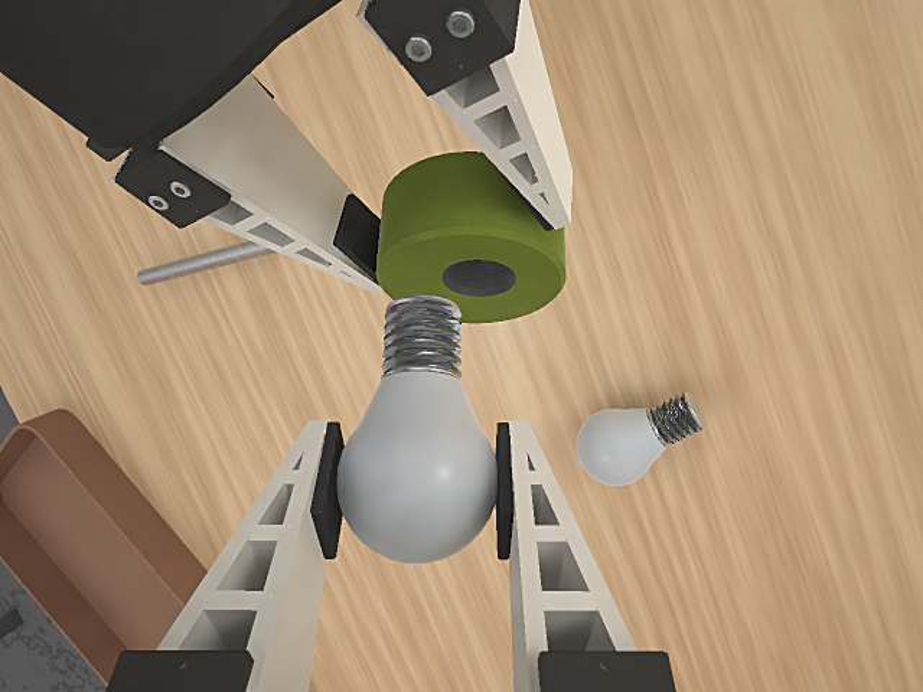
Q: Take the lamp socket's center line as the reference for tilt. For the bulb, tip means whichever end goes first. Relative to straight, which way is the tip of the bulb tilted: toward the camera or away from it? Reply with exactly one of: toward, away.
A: toward
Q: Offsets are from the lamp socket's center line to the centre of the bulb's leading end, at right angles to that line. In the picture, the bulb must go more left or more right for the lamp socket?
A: More right
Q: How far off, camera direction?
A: 12.0 mm too close to the camera.
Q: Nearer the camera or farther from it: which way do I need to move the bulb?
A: Farther from it.
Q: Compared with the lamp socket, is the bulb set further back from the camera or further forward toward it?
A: Further forward
